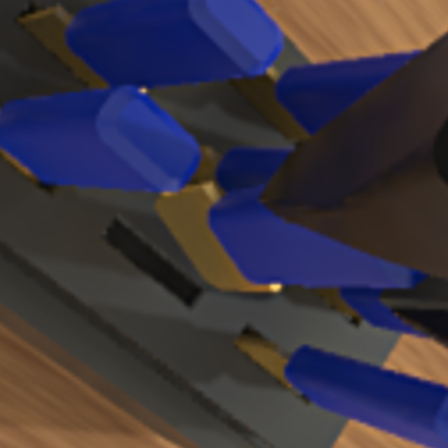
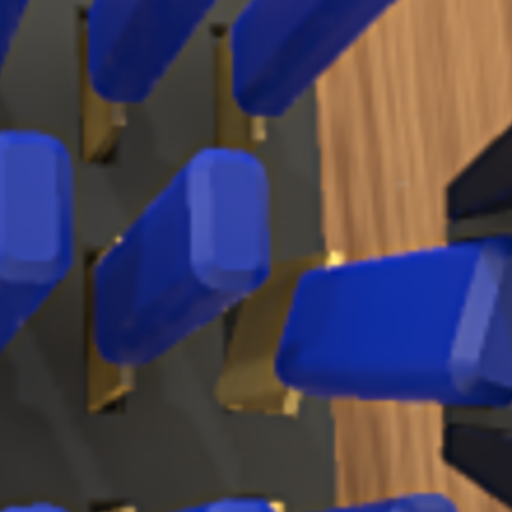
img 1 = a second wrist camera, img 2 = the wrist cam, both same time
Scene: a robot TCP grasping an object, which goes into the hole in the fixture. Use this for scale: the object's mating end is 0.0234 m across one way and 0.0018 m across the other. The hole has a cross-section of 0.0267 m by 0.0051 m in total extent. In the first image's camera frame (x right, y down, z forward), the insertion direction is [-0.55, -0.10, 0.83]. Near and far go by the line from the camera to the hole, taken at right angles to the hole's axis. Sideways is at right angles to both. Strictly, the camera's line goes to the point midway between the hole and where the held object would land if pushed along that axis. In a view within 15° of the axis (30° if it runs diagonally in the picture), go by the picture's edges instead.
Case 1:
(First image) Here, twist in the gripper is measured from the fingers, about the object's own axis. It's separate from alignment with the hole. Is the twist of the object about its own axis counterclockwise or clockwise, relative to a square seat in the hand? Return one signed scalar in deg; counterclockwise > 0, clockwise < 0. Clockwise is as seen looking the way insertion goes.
-17

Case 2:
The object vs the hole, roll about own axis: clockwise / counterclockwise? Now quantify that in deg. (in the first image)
Clockwise, 17 deg

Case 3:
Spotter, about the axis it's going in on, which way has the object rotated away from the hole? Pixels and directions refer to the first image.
Clockwise

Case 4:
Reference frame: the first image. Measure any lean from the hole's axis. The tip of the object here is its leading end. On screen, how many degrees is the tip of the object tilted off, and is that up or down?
4°, down

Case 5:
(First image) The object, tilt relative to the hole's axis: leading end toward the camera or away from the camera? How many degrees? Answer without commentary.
Away, 9 deg

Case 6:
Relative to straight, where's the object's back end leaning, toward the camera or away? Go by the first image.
It's leaning toward the camera.
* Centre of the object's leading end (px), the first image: (181, 242)
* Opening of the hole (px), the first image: (155, 264)
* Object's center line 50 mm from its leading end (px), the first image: (277, 234)
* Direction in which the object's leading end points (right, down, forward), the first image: [-0.43, 0.00, 0.90]
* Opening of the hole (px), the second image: (240, 332)
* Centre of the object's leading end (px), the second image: (235, 337)
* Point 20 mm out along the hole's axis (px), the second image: (279, 308)
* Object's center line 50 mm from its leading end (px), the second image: (356, 330)
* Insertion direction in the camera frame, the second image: [-0.43, 0.16, 0.89]
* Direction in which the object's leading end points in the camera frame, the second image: [-0.43, 0.00, 0.90]
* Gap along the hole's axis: 11.5 mm
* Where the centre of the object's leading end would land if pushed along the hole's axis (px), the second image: (214, 350)
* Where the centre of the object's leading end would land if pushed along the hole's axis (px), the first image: (158, 238)
